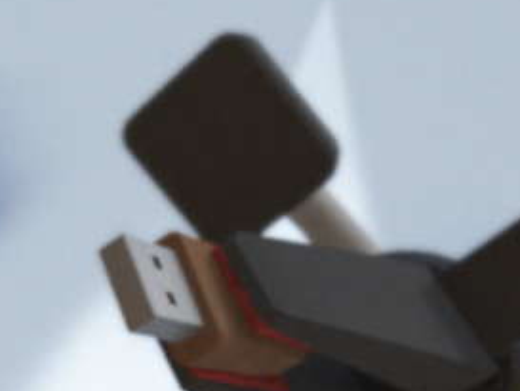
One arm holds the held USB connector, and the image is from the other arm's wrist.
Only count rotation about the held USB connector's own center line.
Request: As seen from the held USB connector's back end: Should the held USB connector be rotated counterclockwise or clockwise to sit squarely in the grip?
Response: Clockwise
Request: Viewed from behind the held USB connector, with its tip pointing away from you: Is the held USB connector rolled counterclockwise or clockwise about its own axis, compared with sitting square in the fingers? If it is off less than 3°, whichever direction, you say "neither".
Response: Counterclockwise
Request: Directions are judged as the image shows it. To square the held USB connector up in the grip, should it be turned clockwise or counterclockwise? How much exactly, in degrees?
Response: 7° counterclockwise
